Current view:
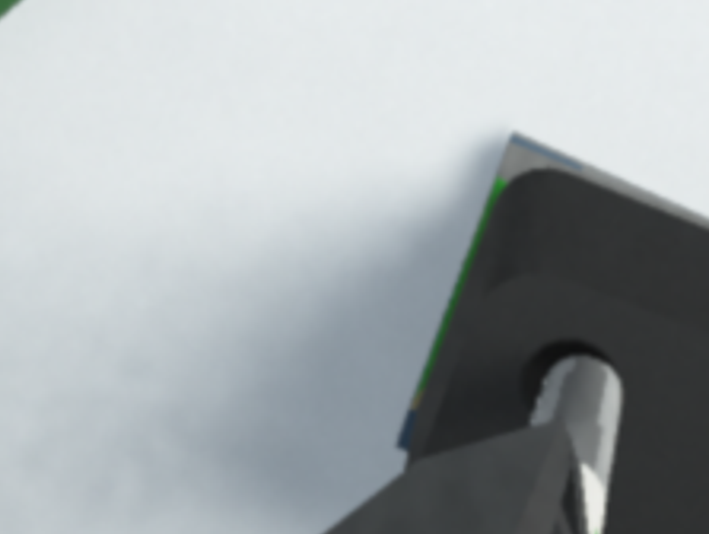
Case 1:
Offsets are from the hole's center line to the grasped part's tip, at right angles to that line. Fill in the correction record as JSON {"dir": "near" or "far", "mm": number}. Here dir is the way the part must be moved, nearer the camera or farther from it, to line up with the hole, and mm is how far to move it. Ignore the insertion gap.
{"dir": "far", "mm": 1}

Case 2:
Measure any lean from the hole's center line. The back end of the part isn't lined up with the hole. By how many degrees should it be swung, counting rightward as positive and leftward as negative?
+4°

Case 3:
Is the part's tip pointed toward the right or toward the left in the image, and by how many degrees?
Toward the right, 4°

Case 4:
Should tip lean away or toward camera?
toward

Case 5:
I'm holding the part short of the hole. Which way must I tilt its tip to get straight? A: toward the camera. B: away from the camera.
A

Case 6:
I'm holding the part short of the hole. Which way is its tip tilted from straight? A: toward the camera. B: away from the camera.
B

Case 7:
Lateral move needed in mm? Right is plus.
-2 mm
